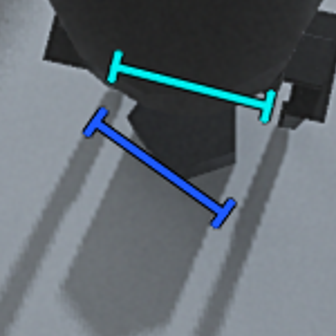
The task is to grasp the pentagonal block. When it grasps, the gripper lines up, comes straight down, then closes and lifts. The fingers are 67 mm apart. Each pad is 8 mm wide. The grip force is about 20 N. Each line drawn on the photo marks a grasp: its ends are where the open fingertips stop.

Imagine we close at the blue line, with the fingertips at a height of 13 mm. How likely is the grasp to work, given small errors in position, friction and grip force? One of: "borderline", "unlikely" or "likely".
unlikely
